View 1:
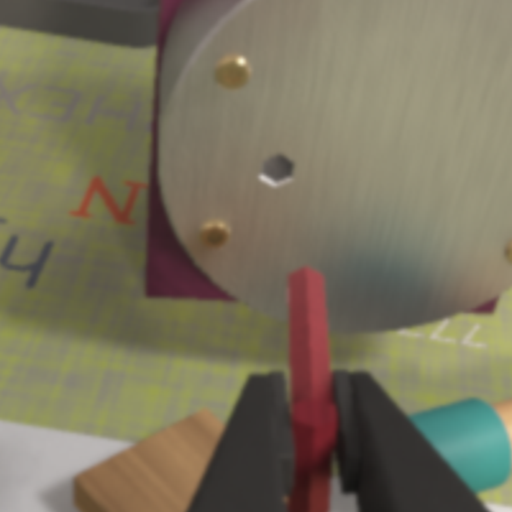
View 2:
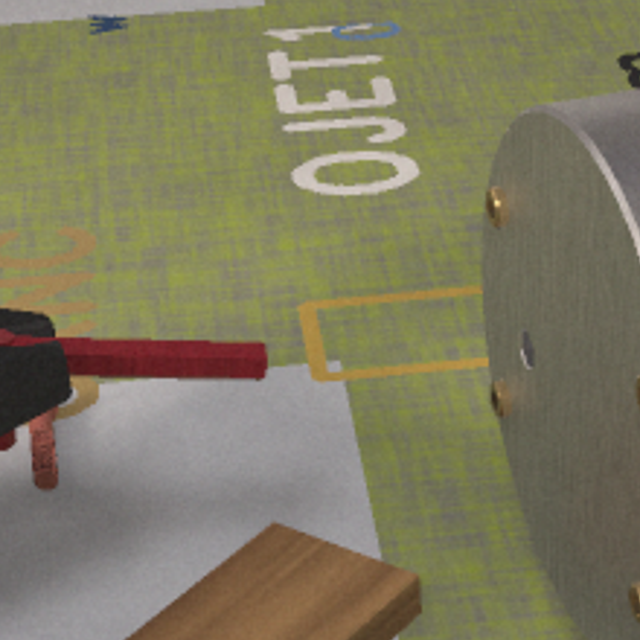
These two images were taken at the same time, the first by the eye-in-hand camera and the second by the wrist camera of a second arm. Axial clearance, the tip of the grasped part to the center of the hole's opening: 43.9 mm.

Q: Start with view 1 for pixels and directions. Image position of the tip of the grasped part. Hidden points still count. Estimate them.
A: [304, 282]
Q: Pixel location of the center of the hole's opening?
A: [277, 170]
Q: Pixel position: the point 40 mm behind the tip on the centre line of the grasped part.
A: [312, 428]
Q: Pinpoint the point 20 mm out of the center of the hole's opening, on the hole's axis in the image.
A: [286, 229]
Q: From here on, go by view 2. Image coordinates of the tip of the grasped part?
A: [264, 361]
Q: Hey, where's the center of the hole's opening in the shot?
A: [526, 349]
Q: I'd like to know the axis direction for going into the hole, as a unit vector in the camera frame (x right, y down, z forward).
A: [0.94, -0.23, 0.26]
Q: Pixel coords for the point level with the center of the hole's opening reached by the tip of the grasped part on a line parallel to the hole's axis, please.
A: [526, 312]
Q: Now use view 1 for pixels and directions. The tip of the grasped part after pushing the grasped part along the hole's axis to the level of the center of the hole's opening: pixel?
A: [283, 139]
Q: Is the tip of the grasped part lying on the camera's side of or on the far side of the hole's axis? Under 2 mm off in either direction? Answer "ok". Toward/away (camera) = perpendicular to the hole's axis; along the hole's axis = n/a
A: camera's side
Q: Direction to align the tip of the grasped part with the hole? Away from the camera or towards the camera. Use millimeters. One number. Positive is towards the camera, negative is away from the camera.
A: -6.5
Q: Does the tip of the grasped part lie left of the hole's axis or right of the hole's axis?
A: right
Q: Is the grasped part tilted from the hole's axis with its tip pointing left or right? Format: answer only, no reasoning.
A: right
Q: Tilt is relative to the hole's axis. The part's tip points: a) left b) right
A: b
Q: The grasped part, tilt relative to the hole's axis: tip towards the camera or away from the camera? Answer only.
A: away
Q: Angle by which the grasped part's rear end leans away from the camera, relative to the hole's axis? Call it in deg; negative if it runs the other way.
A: -11
